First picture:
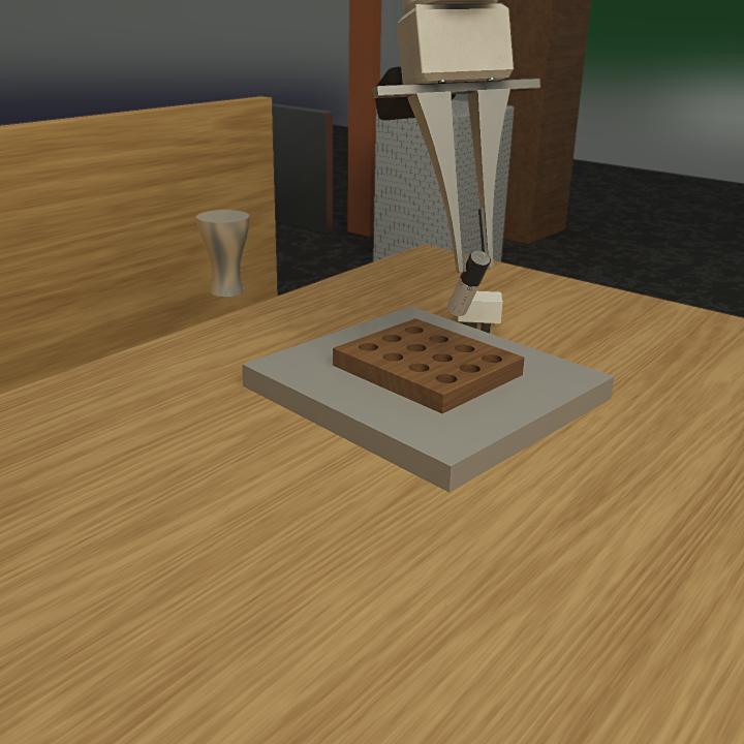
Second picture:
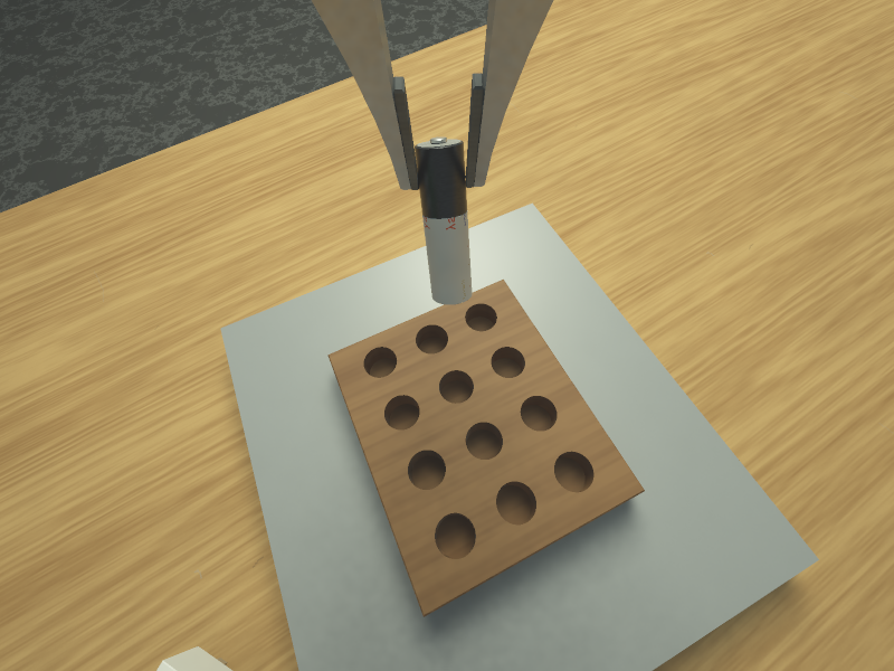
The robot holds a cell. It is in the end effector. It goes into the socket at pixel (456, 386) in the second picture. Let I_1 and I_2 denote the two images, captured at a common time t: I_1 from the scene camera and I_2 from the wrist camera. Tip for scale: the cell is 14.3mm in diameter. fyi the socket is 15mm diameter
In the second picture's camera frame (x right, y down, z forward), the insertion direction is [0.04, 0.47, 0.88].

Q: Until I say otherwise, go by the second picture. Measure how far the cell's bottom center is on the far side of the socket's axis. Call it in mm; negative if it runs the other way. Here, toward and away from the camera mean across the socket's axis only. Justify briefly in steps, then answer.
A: The second picture: bottom at (452, 295), socket at (456, 386)
The first picture: bottom at (456, 308), socket at (442, 357)
Let g be the gap along the axis, d the offset away from the second picture's camera, and s the offset to the right in the second picture
s ≈ 0.4 mm
In the second picture it looks 31.9 mm out along the axis: 0.33 g + 0.94 d = 31.9
In the first picture it looks 34.3 mm out along the axis: 0.92 g - 0.35 d - 0.18 s = 34.3
Solving: g = 44.3 mm, d = 18.4 mm
=> 18.4

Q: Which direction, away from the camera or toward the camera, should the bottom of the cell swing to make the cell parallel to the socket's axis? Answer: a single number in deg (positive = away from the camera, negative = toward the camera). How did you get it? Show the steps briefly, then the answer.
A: If it were straight, the cell would be seen about 32° from end-on
It's seen about 62° from end-on
Its top leans 62 - 32 = 30° away from the camera, so its bottom points toward the camera
=> 30

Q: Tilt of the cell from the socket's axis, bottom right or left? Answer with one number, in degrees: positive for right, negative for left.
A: 2

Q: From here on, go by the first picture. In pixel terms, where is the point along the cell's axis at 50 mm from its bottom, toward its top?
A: (480, 257)

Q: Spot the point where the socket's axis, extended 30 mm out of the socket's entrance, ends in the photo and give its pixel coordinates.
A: (444, 319)

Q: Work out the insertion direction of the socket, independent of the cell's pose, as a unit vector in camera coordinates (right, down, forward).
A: [-0.02, 0.91, 0.41]

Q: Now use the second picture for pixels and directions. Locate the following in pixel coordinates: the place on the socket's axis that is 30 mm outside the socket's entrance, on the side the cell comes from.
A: (454, 358)

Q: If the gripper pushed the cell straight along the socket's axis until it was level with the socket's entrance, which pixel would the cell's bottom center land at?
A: (455, 348)

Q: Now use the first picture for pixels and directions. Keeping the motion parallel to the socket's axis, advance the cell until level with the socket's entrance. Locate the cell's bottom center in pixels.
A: (453, 367)

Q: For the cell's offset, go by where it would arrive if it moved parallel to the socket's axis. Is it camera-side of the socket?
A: Yes.

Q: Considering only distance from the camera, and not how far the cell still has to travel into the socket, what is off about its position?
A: It is too close to the camera
